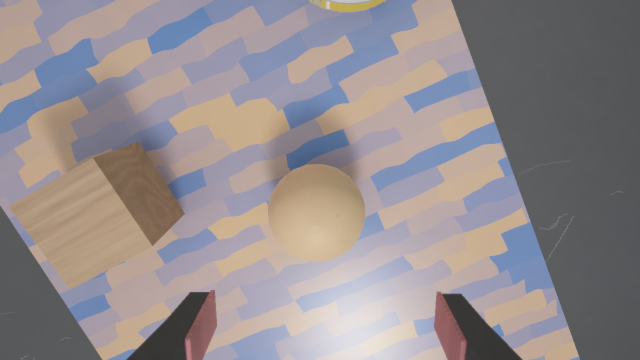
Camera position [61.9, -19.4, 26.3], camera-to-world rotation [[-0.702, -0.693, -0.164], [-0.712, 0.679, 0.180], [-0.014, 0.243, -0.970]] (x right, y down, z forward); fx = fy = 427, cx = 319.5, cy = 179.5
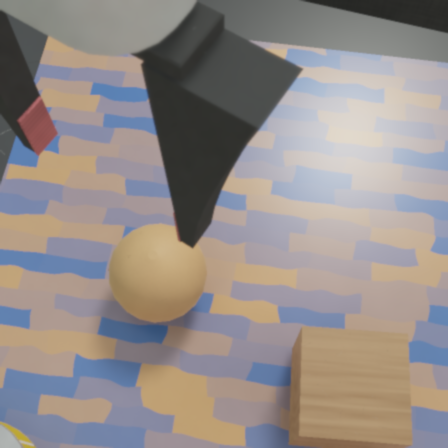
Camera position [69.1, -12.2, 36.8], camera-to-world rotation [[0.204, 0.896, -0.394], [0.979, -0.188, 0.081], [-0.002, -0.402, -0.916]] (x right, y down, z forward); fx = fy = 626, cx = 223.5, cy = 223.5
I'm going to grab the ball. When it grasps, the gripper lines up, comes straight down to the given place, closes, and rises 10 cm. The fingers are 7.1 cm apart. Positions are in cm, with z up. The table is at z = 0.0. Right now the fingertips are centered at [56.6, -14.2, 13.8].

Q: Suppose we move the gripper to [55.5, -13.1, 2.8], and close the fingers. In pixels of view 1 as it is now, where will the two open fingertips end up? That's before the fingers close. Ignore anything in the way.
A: [265, 231] and [387, 231]

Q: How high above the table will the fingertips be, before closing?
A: 2.8 cm

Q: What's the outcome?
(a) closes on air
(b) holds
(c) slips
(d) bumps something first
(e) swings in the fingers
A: b
